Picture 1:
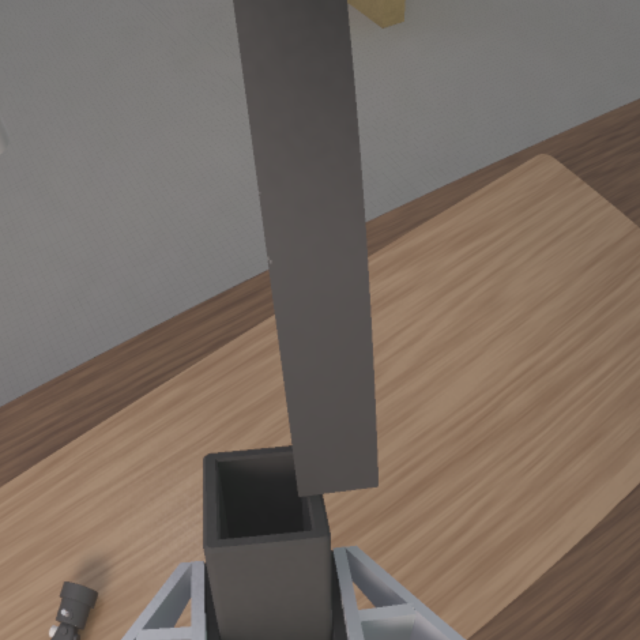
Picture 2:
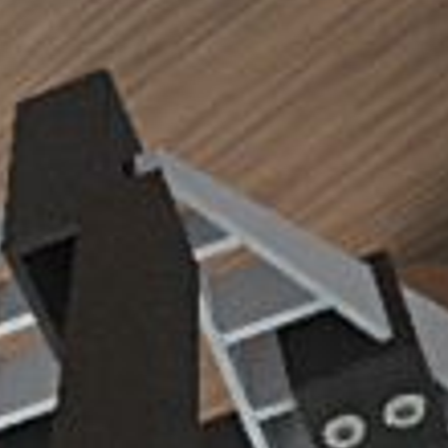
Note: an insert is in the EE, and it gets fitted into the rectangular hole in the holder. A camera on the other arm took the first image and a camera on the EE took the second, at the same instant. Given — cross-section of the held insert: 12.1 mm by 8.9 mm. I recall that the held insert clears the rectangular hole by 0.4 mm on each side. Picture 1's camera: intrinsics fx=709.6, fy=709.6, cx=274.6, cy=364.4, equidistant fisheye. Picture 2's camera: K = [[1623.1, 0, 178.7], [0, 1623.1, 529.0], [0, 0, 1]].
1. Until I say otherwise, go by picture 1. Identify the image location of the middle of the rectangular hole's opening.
(262, 492)

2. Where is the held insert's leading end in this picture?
(333, 457)

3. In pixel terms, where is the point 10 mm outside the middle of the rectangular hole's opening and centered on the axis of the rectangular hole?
(255, 420)

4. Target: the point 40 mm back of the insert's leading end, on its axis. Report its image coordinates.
(298, 108)

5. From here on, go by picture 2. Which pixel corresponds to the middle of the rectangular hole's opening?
(84, 289)

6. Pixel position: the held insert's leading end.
(141, 229)

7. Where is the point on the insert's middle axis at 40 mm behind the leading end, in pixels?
(130, 430)

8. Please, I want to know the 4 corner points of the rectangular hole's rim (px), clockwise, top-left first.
(19, 255), (101, 223), (147, 322), (67, 352)

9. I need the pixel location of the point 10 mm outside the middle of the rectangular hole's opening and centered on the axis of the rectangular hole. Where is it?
(83, 332)

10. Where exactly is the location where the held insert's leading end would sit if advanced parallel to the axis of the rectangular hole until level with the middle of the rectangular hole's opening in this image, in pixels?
(141, 227)

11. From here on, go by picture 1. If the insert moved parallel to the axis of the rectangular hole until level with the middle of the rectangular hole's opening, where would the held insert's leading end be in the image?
(333, 460)

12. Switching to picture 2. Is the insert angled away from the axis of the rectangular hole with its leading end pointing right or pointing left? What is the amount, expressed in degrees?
Right, 3°

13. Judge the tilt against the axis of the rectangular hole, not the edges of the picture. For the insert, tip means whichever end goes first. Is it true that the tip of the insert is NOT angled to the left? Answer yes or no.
yes

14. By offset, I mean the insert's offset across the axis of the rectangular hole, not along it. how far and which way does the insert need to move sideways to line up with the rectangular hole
6.4 mm left

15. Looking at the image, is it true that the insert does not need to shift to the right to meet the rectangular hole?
Yes

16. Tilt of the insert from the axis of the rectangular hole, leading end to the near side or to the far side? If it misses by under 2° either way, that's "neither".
neither

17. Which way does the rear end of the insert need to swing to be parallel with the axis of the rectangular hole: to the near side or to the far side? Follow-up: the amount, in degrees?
Near side, 1°

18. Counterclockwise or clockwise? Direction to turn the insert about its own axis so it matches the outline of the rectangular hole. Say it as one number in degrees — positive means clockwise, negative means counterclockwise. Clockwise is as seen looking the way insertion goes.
-2

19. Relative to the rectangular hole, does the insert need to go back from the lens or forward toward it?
Back from the lens, 7.2 mm.

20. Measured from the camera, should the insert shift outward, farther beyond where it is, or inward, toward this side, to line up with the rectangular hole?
Outward

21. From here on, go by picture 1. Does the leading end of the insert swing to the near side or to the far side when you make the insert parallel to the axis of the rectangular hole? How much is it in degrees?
0°

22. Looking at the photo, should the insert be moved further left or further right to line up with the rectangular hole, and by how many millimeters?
Further left, 8.3 mm

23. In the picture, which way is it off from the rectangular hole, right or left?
right

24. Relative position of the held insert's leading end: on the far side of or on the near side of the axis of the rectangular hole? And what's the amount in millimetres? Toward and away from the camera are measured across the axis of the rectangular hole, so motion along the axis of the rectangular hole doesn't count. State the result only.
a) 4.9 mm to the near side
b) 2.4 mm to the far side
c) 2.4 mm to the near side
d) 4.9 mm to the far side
d

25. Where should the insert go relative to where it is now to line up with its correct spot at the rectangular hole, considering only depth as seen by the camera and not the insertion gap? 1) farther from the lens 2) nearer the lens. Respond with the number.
2
